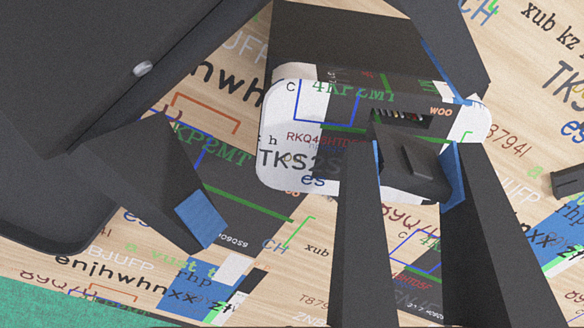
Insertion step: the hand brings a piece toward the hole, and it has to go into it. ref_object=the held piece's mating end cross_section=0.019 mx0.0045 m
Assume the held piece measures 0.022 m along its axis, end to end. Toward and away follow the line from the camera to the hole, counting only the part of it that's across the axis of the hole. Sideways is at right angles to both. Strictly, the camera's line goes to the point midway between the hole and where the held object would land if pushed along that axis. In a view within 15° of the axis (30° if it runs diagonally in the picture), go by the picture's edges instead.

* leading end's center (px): [397, 136]
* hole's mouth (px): [400, 118]
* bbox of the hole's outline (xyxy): [367, 107, 434, 129]
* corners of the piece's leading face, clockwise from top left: [371, 120], [429, 140], [421, 152], [364, 132]
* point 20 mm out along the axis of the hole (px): [416, 158]
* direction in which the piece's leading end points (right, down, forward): [0.00, -0.62, 0.79]
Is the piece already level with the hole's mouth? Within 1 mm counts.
no
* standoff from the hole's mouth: 10.4 mm
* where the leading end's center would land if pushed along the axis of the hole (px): [390, 117]
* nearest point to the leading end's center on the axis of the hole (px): [408, 138]
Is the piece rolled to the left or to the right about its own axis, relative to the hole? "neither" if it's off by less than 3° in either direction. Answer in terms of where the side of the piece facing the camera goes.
right
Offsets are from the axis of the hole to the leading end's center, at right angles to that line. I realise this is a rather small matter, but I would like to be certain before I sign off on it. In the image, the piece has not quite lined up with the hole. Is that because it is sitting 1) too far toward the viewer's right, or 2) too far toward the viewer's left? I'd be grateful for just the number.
2
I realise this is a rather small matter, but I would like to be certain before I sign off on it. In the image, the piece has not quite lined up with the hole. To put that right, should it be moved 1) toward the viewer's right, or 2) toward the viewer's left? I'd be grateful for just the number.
1
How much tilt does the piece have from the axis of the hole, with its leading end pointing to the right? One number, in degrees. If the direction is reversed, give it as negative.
0
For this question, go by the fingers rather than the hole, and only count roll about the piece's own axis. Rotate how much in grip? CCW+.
+22°
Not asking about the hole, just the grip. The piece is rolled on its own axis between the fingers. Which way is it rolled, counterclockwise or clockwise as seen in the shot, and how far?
Clockwise, 22°
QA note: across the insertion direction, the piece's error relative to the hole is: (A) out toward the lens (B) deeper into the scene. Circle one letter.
A
